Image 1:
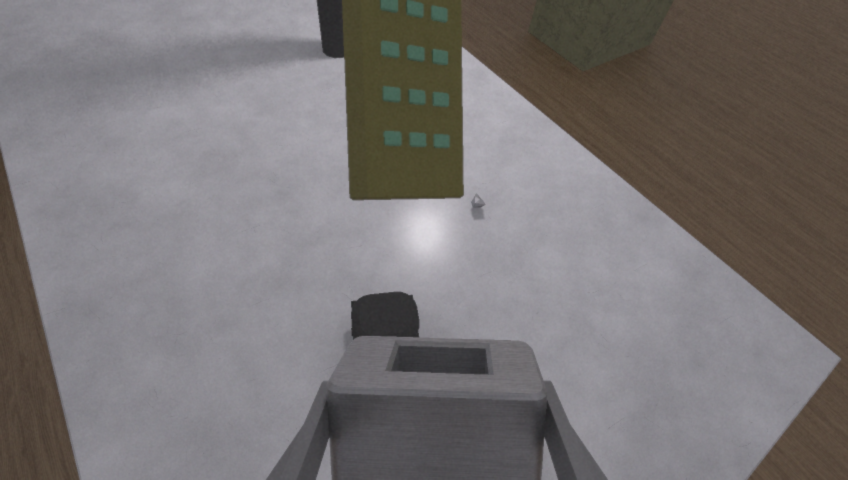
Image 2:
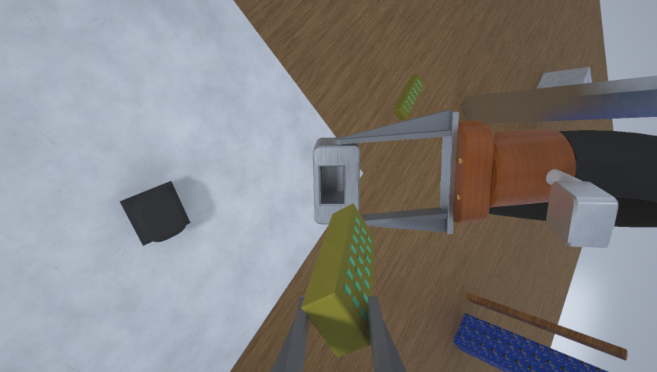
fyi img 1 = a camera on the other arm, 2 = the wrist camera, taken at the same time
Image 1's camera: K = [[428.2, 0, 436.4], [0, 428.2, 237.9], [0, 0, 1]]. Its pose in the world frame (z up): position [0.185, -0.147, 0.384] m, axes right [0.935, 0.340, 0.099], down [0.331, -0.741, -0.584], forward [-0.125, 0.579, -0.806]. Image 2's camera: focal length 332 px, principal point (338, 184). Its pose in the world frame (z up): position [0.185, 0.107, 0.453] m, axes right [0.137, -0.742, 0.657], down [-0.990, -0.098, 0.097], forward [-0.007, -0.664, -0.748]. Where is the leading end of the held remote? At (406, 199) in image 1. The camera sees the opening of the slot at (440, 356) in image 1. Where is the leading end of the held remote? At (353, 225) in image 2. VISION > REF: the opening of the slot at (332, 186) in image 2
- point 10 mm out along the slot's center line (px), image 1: (441, 331)
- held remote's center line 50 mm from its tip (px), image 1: (402, 31)
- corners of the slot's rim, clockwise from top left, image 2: (320, 167), (344, 167), (344, 204), (320, 204)
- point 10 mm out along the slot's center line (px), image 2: (332, 189)
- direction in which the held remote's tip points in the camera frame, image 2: [0.12, -0.33, 0.94]
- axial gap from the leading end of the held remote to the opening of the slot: 61.1 mm
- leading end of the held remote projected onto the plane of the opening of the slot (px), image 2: (350, 196)
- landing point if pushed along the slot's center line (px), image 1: (408, 378)
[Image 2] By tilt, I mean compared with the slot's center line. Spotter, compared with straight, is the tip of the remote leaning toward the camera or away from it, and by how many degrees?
Toward the camera, 2°
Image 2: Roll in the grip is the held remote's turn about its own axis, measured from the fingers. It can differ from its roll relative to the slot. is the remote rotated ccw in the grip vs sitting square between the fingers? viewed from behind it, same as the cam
yes
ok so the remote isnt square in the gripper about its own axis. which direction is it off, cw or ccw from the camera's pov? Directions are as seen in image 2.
ccw
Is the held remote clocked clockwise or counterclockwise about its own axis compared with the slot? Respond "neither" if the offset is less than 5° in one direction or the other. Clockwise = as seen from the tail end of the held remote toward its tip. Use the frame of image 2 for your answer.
counterclockwise
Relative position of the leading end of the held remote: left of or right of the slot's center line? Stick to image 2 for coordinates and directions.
right
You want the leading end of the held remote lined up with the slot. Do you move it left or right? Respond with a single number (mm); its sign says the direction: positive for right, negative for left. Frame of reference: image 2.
-16.3
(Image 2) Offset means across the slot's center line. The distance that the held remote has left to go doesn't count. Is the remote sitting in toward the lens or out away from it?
out
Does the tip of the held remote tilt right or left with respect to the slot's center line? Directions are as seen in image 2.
right
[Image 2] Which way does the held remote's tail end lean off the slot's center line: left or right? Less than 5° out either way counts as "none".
left
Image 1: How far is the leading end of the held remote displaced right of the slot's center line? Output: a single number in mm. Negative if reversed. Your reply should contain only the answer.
-11.7
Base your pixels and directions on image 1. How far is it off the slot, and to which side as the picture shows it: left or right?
11.7 mm to the left
